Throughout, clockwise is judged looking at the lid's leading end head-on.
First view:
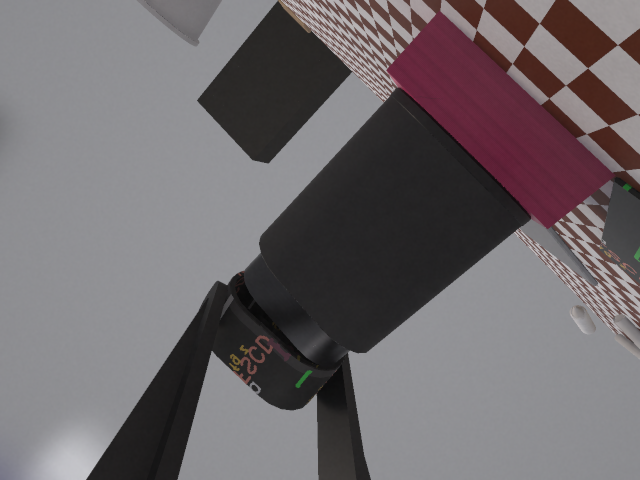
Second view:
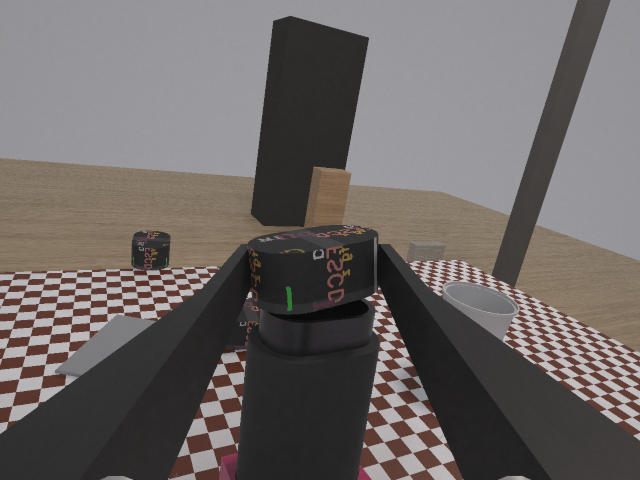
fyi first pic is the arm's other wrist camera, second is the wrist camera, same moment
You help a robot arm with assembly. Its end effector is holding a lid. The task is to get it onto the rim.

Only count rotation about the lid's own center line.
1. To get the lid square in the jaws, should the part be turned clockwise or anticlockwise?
anticlockwise

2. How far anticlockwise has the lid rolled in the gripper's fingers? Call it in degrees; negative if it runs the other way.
-29
